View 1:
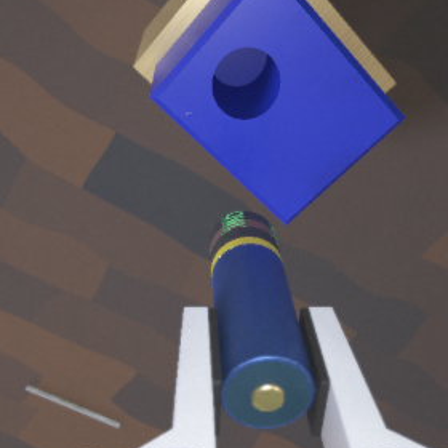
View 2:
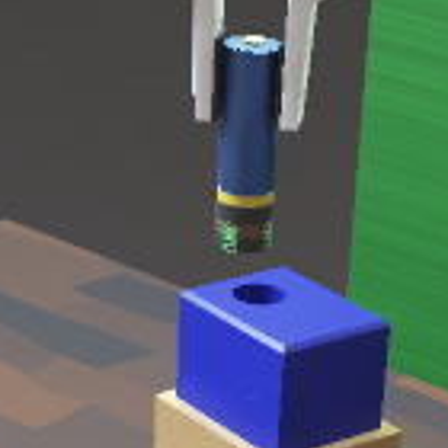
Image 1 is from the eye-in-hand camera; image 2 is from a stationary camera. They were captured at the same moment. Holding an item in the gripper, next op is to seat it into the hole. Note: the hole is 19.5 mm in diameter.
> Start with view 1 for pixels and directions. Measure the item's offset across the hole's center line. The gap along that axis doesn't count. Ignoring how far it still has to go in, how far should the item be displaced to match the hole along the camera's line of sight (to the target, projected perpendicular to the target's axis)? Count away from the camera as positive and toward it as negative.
-32.3 mm
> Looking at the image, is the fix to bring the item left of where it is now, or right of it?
The fix is to bring it right.
